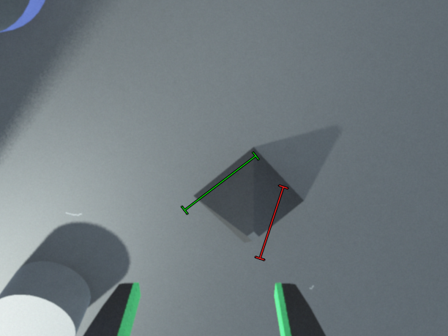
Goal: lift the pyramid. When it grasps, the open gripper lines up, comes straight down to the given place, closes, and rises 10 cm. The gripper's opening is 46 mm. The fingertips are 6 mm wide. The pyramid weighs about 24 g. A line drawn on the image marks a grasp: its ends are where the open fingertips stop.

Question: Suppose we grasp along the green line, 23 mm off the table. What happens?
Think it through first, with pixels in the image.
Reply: Open fingertips: (184, 210) and (255, 155)
Way in: clear.
Between the pads: nothing. They close 15 mm to the side of it.
Answer: The fingers miss it, and close on air.
